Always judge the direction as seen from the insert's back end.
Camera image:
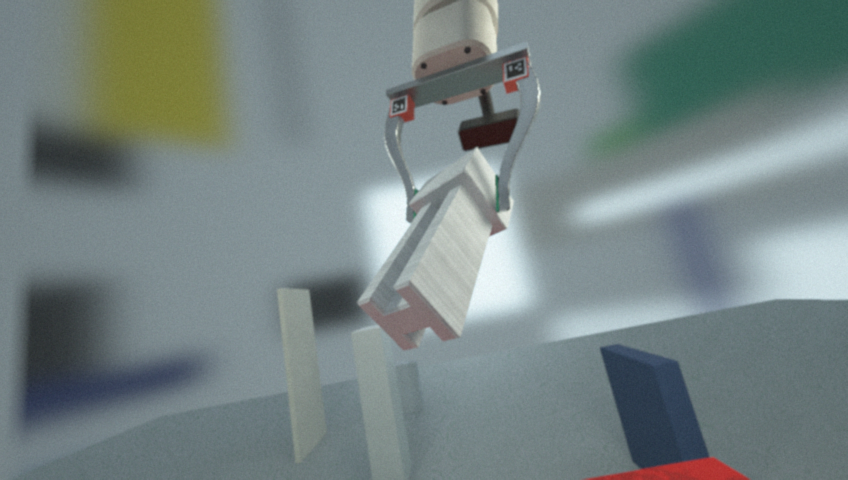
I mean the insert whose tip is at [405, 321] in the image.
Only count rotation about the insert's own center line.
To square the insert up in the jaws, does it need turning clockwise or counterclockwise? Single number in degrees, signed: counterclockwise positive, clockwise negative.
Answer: +22
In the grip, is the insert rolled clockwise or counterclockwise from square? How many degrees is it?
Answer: 22° clockwise
